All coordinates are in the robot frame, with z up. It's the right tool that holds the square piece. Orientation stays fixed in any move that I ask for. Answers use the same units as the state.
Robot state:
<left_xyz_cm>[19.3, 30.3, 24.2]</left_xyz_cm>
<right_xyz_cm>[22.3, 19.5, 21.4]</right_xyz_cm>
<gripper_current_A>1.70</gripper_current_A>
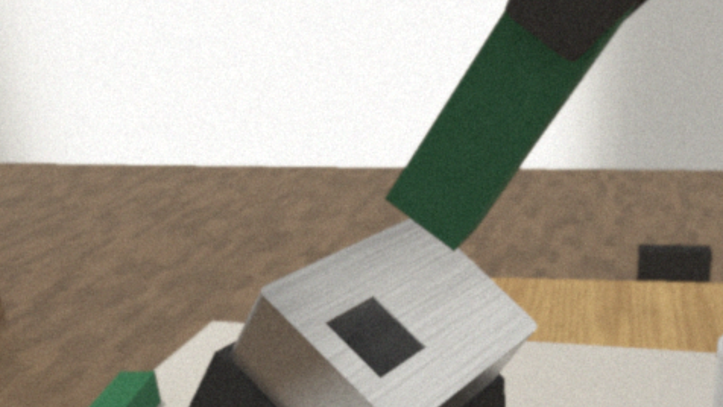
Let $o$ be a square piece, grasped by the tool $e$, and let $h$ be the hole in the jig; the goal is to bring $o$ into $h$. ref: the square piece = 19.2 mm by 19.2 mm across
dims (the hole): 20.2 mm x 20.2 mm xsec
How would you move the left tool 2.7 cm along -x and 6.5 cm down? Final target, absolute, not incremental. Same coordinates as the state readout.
[16.6, 30.3, 17.7]
